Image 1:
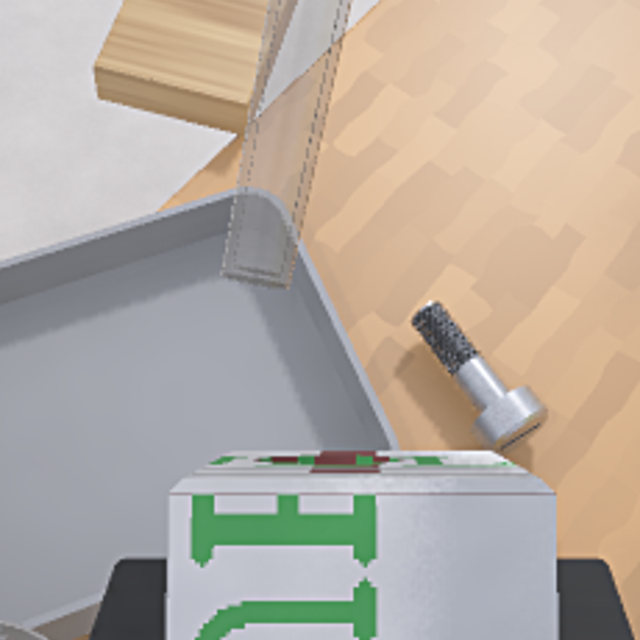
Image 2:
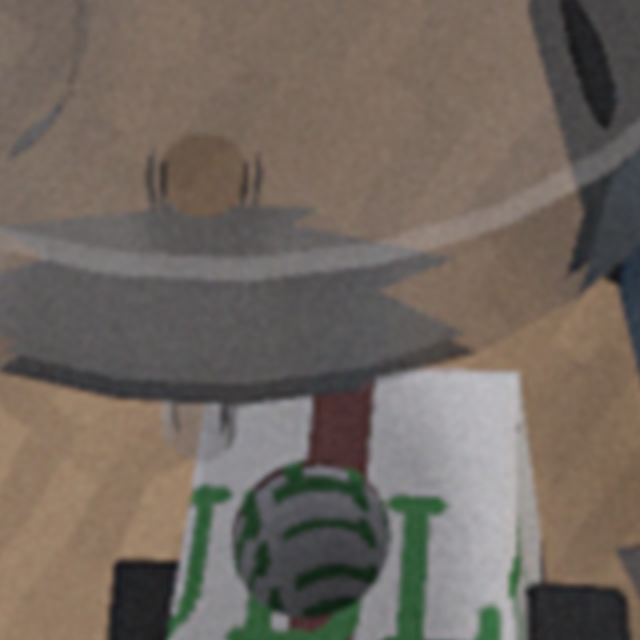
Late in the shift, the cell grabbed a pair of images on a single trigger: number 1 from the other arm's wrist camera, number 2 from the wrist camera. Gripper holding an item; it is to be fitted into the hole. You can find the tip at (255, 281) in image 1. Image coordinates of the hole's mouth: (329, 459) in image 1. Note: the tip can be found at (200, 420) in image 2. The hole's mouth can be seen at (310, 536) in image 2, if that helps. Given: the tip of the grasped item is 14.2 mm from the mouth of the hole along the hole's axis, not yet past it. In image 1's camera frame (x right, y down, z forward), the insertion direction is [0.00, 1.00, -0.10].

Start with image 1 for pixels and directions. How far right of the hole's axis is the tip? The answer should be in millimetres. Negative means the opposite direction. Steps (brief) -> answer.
Tip at (255, 281), hole at (329, 459)
Gap along the axis ≈ 14.2 mm
Pushed straight in, it lands at (253, 459)
Its miss has a component of 75.2 px left
Scale that way ≈ 12.59 px/mm
Offset = 75.2 / 12.59 = 6.0 mm
So: -6.0

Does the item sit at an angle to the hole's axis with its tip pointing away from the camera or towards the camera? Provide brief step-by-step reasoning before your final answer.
If it were straight, the item would be seen about 94° from end-on
It's seen about 84° from end-on
Its back end leans 94 - 84 = 10° towards the camera, so its tip points away from the camera
So: Away

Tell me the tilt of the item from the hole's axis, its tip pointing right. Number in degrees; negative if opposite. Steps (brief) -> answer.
Tip at (255, 281)
20 mm back along its center line: (303, 34)
If it were straight, that would be at (257, 37)
The difference has a component of 46.8 px right
At about 12.44 px/mm, that's 46.8 / 12.44 = 3.8 mm
Its back end leans asin(3.8 / 20) = 11° that way, so its tip points left
So: -11
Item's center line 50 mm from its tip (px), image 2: (206, 27)
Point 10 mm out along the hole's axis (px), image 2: (291, 454)
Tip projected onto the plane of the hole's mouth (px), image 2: (231, 537)
